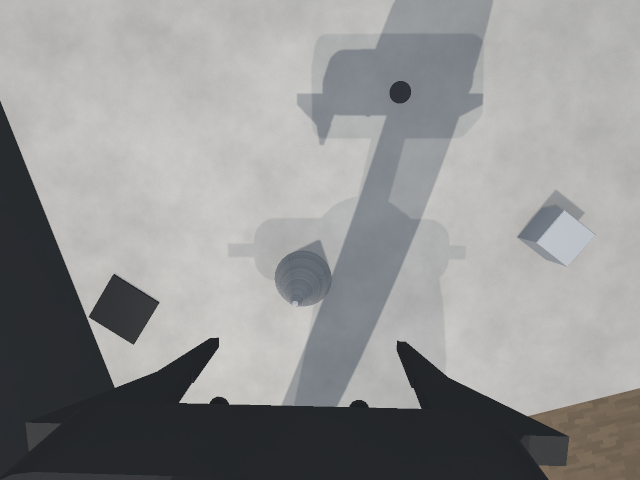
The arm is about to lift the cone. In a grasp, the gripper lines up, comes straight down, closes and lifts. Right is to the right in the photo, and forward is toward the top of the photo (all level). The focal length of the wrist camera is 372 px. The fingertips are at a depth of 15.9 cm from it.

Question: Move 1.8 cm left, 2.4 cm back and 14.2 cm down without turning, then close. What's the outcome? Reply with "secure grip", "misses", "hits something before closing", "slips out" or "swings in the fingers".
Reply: secure grip

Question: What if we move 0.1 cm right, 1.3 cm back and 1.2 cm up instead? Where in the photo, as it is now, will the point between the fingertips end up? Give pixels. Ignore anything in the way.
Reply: (307, 387)

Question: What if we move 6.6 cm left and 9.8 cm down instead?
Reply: (221, 283)

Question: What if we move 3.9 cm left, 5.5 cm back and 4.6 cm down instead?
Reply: (244, 401)

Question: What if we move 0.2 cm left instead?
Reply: (303, 343)

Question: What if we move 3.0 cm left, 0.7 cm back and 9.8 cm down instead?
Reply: (273, 293)

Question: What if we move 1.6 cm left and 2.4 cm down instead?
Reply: (278, 322)

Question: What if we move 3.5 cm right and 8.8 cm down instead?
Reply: (368, 288)

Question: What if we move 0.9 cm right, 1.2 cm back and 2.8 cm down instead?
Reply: (328, 343)
